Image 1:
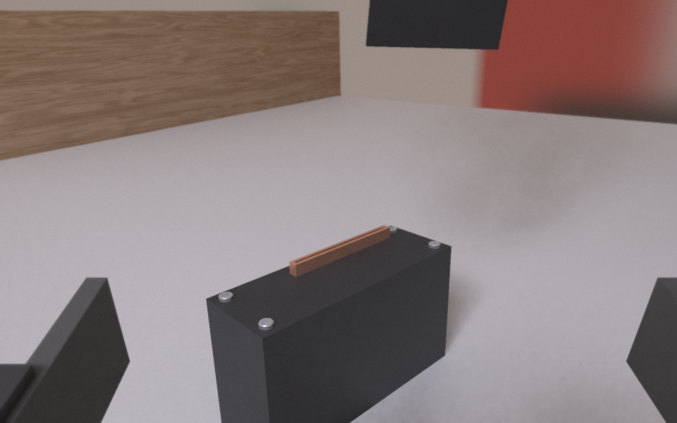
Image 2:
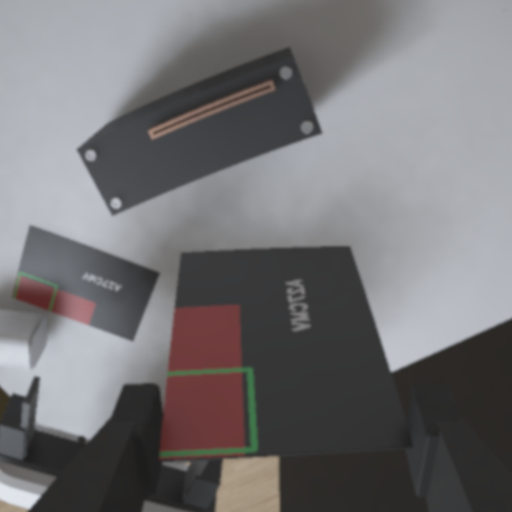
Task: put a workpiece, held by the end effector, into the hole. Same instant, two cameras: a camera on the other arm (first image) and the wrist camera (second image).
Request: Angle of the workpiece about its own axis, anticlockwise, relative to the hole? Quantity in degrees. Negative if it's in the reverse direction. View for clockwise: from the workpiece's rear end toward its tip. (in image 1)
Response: -21
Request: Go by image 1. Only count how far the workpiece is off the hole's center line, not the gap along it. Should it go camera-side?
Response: No.
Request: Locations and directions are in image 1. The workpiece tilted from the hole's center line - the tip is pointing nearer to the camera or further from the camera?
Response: Further
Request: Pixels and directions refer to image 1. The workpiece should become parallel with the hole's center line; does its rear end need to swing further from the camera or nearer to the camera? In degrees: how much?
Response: 4 deg further
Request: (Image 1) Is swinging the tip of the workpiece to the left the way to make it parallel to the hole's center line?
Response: No
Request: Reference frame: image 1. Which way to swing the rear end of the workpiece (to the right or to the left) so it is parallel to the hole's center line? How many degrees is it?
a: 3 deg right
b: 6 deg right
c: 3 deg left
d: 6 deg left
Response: d
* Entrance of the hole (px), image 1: [343, 243]
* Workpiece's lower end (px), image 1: [435, 48]
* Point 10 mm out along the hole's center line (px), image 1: [343, 222]
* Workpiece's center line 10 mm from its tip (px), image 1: [439, 18]
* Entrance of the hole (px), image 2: [210, 109]
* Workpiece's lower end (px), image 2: [265, 248]
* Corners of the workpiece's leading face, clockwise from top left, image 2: [185, 251], [345, 245], [345, 247], [185, 254]
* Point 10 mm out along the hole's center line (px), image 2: [208, 113]
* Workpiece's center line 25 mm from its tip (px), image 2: [270, 291]
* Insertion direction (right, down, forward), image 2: [-0.02, -0.63, 0.78]
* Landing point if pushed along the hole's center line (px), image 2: [267, 175]
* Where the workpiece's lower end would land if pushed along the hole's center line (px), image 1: [426, 260]
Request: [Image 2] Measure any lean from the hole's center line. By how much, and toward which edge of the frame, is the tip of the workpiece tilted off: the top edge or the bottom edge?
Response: 6° toward the top edge
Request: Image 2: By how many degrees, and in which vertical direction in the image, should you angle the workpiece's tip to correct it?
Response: 6° down
